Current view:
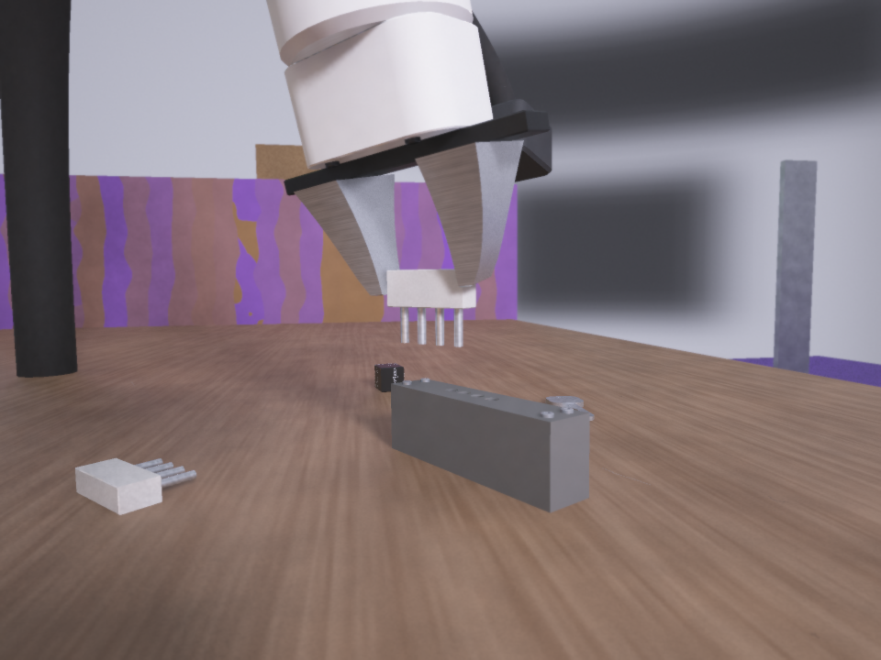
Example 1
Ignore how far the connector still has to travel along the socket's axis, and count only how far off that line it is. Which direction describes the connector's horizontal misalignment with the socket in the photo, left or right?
Left
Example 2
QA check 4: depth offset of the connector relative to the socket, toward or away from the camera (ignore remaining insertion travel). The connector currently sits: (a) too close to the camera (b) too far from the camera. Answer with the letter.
a
